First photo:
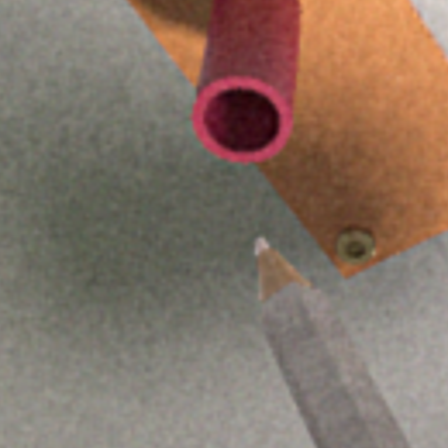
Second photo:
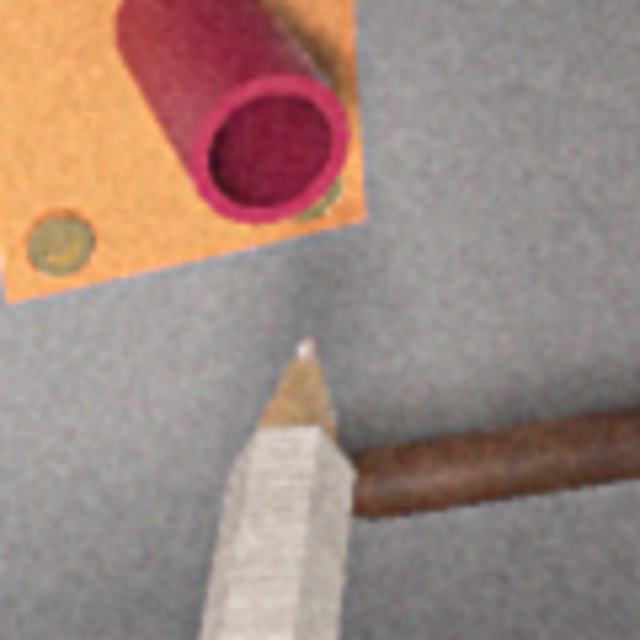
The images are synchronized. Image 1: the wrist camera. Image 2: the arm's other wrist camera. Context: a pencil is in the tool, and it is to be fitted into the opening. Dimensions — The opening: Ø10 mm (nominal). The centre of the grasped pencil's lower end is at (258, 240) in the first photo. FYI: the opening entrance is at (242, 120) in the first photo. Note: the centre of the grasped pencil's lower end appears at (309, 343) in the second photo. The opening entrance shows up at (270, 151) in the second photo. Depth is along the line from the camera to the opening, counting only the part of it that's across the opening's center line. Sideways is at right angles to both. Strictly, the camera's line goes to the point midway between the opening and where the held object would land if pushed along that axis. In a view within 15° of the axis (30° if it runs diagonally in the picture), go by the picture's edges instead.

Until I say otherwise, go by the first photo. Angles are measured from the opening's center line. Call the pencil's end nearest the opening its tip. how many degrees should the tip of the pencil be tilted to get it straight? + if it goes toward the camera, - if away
+11.3°
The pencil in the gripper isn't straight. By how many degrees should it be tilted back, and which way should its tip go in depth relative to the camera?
11.3°, tip toward the camera
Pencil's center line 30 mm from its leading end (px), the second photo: (275, 583)
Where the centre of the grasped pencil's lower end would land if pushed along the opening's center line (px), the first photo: (273, 101)
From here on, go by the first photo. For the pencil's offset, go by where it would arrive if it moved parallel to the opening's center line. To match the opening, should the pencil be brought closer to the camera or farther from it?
Farther
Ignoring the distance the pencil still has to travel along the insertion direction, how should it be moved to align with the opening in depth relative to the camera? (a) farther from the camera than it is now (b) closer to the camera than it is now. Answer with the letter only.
a
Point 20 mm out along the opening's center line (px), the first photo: (229, 210)
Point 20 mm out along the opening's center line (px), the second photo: (341, 261)
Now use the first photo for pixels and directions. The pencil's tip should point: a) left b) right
b
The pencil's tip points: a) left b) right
a
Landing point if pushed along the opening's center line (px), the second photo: (207, 169)
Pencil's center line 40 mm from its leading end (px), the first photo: (354, 432)
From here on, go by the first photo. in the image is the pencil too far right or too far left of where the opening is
too far right
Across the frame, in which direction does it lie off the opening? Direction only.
right
